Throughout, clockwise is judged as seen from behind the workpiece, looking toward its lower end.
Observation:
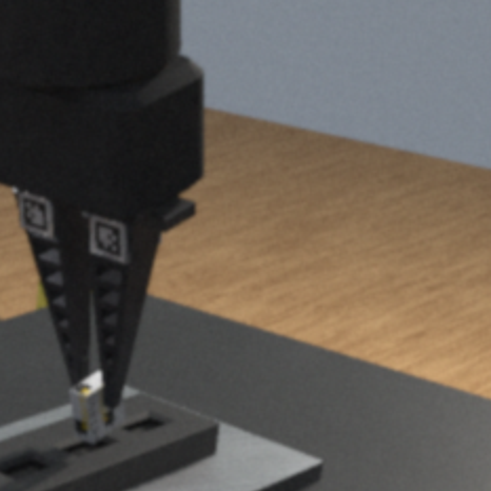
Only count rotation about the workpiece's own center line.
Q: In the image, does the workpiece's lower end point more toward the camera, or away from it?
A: away
